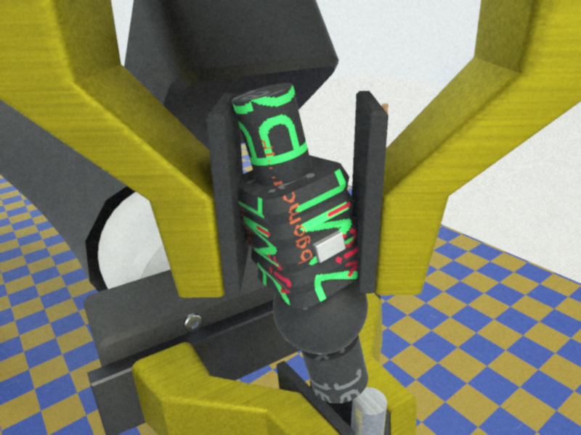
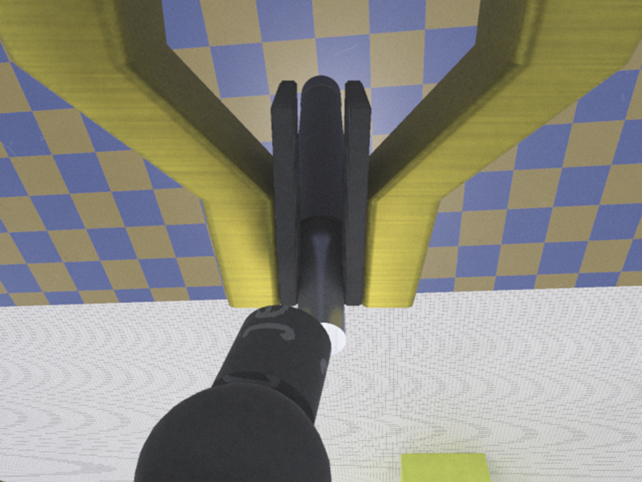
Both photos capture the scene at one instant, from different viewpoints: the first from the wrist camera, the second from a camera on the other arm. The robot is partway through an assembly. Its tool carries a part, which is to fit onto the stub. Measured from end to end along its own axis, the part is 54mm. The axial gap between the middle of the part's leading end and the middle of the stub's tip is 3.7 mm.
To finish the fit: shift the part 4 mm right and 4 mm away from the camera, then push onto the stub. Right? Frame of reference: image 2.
No. Tilt the part's tail end 11° right and 7° away from the camera, pivoting on its leading end. Then make that move, and push it straight on.
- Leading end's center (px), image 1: (340, 380)
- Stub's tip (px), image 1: (369, 400)
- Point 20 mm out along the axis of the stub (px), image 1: (376, 316)
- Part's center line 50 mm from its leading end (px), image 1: (270, 122)
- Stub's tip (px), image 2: (320, 340)
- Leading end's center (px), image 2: (286, 341)
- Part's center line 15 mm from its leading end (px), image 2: (245, 453)
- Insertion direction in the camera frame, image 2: [0.00, -0.60, 0.80]
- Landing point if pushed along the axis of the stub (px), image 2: (287, 317)
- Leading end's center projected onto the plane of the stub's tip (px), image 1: (339, 395)

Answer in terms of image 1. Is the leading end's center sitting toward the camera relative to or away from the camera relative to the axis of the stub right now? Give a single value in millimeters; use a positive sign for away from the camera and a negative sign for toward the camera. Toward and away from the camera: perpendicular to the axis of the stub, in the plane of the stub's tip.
0

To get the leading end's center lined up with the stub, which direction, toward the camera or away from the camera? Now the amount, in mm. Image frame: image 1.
0 mm
